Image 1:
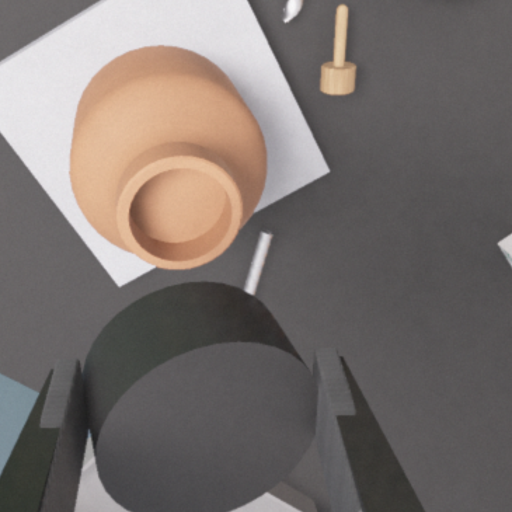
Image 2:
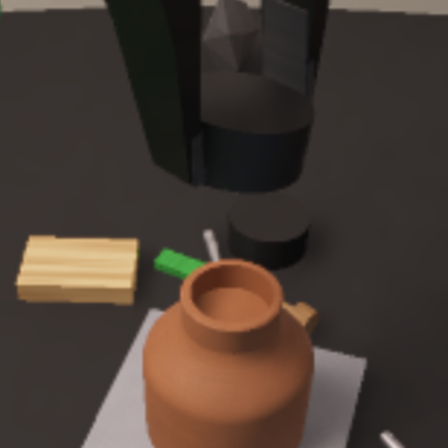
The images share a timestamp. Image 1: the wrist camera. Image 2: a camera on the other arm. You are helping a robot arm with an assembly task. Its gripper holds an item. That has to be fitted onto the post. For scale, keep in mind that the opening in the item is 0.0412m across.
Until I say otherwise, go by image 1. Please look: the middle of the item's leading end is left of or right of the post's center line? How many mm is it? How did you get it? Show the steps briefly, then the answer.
Leading end at [185, 368], post at [180, 216]
Gap along the axis ≈ 67.7 mm
Pushed straight on, it lands at [161, 226]
Its miss has a component of 21.0 px left
Scale that way ≈ 3.19 px/mm
Offset = 21.0 / 3.19 = 6.6 mm
Final answer: 6.6 mm left
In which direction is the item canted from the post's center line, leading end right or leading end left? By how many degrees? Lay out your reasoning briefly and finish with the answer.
Leading end at [185, 368]
20 mm back along its center line: [211, 434]
If it were straight, that would be at [196, 436]
The difference has a component of 15.3 px right
At about 5.16 px/mm, that's 15.3 / 5.16 = 3.0 mm
Its rear end leans asin(3.0 / 20) = 9° that way, so its leading end points left
Final answer: 9 deg left
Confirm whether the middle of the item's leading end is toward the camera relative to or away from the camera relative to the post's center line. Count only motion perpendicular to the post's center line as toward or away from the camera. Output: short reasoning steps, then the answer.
Image 1: leading end at [185, 368], post at [180, 216]
Image 2: leading end at [234, 157], post at [232, 292]
Let g be the gap along the axis, d the offset away from image 1's camera, and s the offset to the right in image 1
s ≈ -6.6 mm
In image 1 it looks 33.0 mm out along the axis: 0.46 g + 0.89 d + 0.03 s = 33.0
In image 2 it looks 44.3 mm out along the axis: 0.72 g - 0.39 d + 0.57 s = 44.3
Solving: g = 67.9 mm, d = 2.2 mm
Final answer: Away
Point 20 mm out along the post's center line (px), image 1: [188, 248]
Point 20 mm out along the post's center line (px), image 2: [234, 253]
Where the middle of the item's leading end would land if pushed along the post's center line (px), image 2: [226, 304]
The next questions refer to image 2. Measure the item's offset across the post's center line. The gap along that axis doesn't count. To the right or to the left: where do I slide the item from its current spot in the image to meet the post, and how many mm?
To the right, 1.9 mm
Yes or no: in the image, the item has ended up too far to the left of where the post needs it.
Yes
